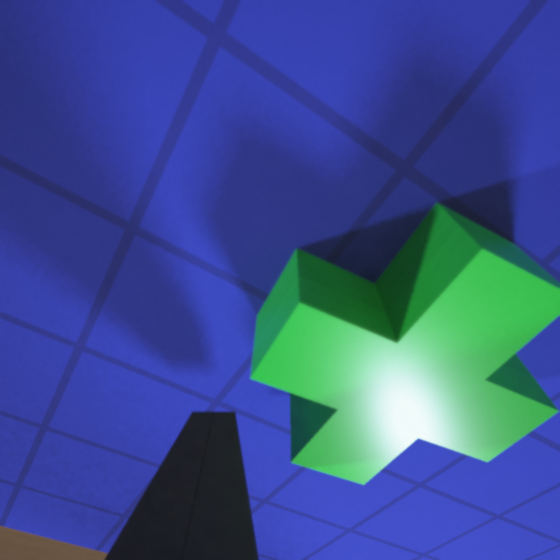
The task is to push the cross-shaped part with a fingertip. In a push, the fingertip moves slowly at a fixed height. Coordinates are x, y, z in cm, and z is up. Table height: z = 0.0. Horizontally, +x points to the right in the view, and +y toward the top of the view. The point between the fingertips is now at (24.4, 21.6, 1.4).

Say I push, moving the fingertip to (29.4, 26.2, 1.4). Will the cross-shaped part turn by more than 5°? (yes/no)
yes
